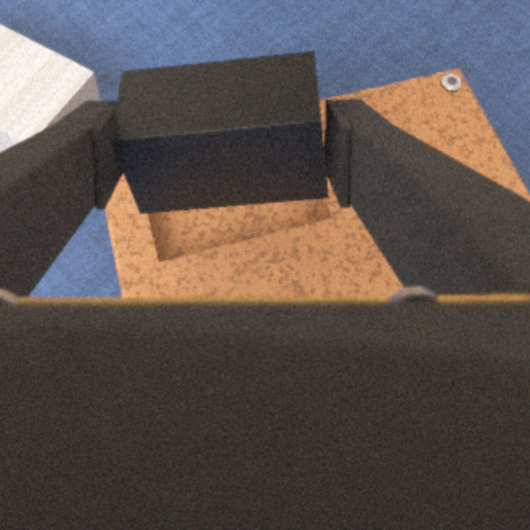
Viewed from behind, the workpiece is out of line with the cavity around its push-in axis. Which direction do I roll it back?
Counterclockwise

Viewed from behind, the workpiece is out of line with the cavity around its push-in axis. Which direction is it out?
Clockwise

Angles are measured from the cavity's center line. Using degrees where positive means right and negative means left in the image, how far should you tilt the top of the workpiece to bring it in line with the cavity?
8.8°

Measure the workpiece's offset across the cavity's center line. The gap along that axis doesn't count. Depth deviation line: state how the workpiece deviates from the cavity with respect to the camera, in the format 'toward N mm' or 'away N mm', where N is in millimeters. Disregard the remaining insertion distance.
toward 6 mm

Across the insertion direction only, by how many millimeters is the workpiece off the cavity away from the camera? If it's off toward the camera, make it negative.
-6 mm

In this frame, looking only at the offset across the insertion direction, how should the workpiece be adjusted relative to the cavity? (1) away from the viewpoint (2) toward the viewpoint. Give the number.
1

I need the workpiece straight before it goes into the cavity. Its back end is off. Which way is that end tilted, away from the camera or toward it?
Away from the camera.

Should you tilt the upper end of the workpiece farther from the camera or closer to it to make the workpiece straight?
closer
